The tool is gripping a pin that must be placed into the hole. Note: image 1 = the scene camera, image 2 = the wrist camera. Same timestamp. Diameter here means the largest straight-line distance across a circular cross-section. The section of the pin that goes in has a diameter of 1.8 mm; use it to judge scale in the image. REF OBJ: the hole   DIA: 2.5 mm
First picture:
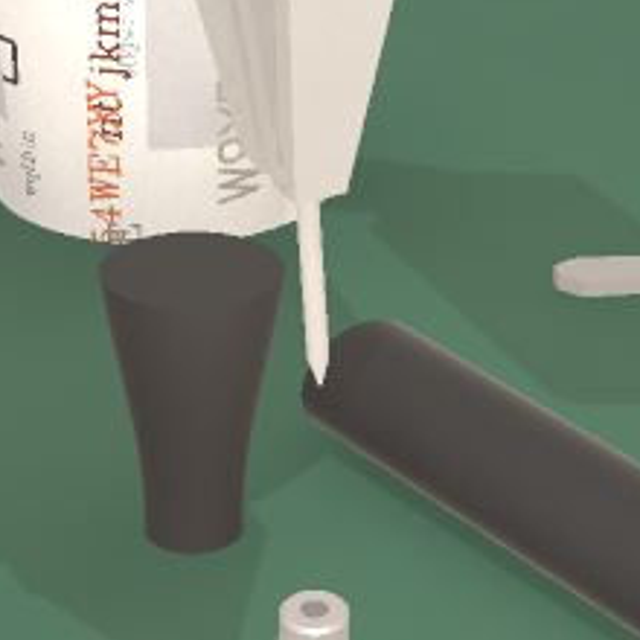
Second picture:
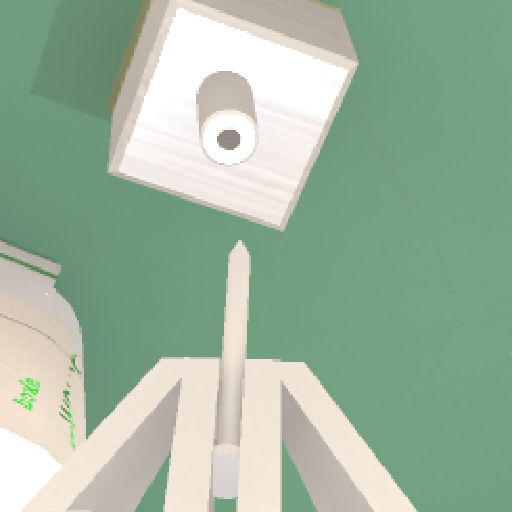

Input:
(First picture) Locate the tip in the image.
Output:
(320, 385)
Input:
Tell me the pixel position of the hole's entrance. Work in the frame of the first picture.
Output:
(314, 608)
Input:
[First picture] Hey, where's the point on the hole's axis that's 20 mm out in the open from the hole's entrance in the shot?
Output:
(318, 415)
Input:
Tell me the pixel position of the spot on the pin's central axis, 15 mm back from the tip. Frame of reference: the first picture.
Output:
(308, 222)
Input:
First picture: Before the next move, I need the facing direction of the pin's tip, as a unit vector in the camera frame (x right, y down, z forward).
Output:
[0.02, 0.90, 0.44]
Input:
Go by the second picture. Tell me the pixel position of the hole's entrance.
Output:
(229, 139)
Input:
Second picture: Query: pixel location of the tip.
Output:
(240, 241)
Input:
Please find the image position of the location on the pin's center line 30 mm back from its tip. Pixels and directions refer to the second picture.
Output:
(227, 462)
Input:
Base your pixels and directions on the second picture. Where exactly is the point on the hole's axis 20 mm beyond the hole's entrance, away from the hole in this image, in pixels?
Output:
(238, 227)
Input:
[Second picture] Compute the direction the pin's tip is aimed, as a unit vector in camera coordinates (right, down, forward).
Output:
[0.04, -0.57, 0.82]
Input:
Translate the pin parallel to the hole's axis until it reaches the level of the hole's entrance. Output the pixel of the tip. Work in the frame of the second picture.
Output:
(229, 138)
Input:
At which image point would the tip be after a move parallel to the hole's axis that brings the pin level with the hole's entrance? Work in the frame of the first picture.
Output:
(315, 608)
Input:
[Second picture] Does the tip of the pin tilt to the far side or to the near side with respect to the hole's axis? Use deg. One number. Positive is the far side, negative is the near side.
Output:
-3
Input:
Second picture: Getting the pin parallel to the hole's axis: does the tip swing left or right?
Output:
left
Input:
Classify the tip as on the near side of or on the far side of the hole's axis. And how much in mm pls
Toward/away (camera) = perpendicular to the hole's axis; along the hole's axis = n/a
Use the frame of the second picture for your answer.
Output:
0 mm
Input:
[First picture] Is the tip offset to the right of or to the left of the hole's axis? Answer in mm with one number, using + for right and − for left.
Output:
0
